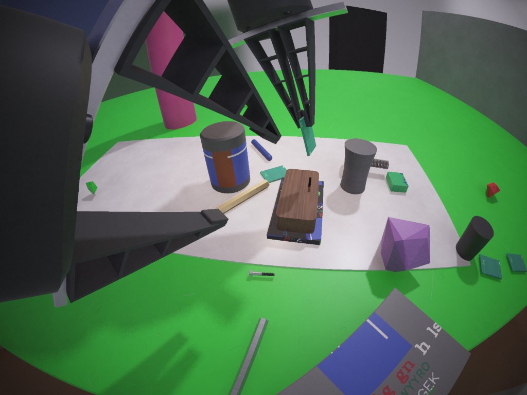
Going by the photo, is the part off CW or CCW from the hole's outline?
It's off 12° CW.
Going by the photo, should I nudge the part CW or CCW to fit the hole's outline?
Nudge it 12° CCW.
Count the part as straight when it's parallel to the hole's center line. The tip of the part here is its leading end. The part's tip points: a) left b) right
b
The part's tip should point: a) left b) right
a
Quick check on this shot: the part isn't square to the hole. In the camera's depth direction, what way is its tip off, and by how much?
Toward the camera, 10°
